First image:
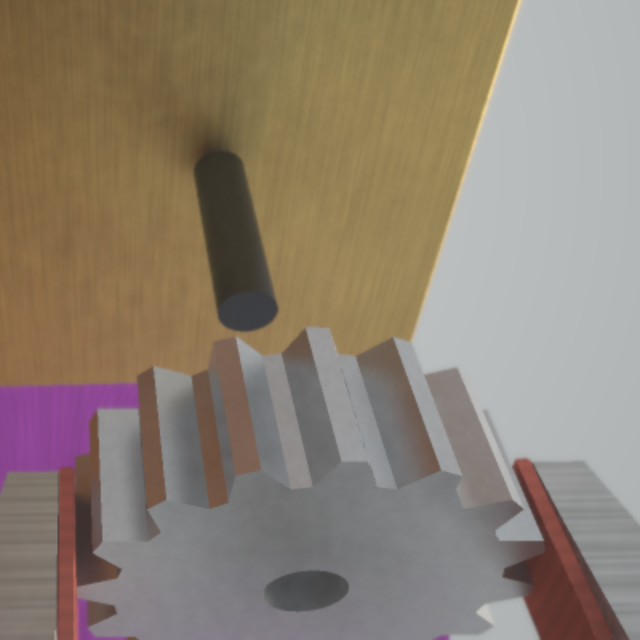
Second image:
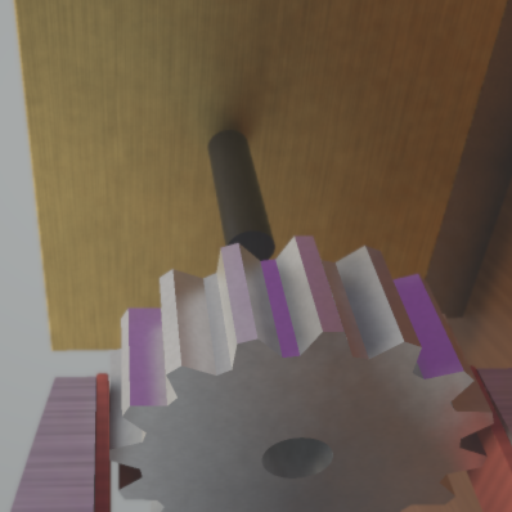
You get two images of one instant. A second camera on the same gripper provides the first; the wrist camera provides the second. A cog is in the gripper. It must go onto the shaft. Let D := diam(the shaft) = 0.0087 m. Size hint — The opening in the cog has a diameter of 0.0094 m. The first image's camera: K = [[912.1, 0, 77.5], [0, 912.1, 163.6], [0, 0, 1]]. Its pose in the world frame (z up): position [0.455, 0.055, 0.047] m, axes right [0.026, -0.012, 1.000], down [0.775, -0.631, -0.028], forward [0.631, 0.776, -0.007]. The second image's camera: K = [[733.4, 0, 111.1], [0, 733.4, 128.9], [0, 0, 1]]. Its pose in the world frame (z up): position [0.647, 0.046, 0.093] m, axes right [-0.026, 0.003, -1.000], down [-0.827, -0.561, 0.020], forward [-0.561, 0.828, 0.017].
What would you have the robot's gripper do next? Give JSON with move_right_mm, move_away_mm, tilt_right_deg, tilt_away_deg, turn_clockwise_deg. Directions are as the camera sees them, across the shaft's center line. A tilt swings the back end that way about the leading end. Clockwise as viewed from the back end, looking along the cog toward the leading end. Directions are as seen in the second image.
{"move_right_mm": 0.0, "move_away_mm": 0.1, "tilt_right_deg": 0, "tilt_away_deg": 0, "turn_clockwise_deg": 0}
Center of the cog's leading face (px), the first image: (278, 462)
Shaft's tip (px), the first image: (247, 312)
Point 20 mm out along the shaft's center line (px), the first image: (272, 431)
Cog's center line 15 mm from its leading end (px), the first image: (303, 582)
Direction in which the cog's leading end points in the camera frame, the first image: [-0.01, -0.63, 0.77]
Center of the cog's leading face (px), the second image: (275, 359)
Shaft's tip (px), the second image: (250, 249)
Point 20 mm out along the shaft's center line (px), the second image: (270, 337)
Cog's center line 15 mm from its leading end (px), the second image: (295, 451)
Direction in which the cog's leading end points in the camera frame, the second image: [0.00, -0.56, 0.83]
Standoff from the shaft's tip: 24.3 mm
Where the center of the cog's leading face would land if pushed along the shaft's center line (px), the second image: (250, 248)
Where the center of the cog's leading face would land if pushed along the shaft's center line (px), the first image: (247, 312)
